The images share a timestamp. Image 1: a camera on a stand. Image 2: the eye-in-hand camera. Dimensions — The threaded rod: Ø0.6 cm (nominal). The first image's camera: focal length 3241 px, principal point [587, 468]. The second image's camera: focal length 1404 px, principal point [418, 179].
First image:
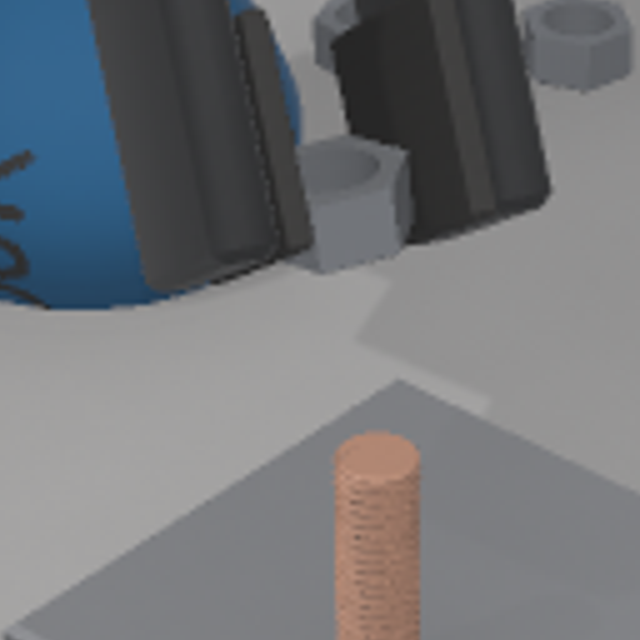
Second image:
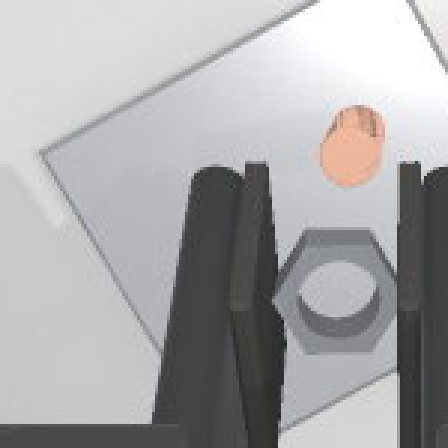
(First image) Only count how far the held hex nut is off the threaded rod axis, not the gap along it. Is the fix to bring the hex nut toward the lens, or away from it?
Toward the lens, 9 mm.
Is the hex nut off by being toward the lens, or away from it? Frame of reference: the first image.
Away from the lens, 9 mm.
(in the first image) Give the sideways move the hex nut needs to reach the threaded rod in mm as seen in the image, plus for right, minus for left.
+2 mm
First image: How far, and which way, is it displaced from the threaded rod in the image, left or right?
2 mm left
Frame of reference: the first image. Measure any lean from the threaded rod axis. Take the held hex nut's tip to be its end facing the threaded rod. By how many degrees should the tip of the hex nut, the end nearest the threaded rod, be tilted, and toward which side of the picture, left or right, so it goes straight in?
7° to the left
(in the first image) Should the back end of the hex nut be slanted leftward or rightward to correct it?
It should be slanted rightward.
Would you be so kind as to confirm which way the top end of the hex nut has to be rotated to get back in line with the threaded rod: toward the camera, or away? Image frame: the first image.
Toward
